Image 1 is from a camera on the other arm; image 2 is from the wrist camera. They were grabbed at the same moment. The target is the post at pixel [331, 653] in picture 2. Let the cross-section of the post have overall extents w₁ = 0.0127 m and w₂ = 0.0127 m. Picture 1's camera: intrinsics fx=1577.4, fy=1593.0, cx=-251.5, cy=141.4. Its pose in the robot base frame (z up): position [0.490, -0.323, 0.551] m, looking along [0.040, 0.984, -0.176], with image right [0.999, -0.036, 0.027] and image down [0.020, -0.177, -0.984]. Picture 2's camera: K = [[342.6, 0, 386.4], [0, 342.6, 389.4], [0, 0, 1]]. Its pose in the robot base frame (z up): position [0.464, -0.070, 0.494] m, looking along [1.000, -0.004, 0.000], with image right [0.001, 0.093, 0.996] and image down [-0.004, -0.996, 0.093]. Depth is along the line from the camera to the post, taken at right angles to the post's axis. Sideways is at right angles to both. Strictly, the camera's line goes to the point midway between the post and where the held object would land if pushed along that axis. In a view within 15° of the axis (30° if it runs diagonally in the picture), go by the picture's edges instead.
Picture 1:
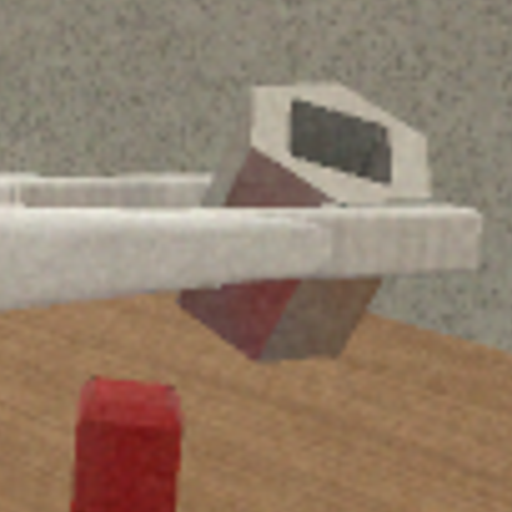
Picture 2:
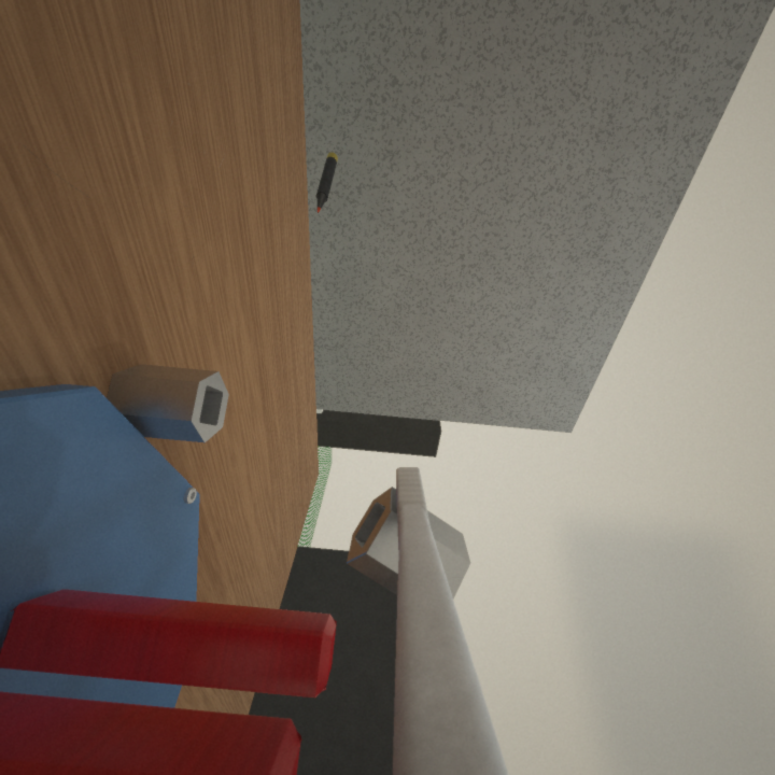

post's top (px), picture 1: (131, 391)
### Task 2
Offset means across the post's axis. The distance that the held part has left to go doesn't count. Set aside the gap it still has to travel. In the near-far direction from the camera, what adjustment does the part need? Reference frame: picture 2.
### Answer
Move it nearer the camera.
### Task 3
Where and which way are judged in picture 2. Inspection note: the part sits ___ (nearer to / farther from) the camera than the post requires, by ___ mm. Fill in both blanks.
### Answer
Farther from, 9.6 mm
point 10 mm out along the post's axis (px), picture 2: (373, 656)
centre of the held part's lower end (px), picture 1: (257, 299)
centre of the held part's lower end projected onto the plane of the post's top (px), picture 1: (254, 340)
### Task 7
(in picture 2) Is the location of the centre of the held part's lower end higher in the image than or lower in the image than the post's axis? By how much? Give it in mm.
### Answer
higher, 31.3 mm
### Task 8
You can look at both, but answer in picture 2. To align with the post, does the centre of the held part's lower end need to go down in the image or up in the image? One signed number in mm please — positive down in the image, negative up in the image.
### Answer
31.3
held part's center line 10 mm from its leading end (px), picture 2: (395, 540)
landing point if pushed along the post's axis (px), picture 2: (350, 521)
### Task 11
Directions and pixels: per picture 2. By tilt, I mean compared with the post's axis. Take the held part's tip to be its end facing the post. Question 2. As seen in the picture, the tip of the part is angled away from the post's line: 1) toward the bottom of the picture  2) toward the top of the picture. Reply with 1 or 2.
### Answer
2
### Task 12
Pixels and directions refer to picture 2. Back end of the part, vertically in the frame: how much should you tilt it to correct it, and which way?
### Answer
22°, up
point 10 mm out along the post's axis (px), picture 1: (136, 314)
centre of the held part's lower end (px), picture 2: (369, 523)
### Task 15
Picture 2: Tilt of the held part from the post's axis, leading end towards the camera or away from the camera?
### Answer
towards
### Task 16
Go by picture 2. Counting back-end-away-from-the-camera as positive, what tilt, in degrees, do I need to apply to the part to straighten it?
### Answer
-22 degrees
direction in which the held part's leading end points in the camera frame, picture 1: [-0.16, 0.76, 0.64]
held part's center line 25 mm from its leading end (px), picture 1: (327, 165)
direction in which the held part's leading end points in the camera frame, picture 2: [-0.81, -0.58, -0.12]
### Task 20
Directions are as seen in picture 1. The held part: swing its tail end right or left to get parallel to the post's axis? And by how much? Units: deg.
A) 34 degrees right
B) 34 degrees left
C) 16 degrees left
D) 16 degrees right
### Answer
C
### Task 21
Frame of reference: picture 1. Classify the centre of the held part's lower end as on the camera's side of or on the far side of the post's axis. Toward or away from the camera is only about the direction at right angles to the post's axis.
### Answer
far side
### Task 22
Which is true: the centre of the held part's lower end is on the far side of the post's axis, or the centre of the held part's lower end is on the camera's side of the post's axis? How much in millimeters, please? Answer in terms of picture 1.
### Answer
far side, 29.1 mm
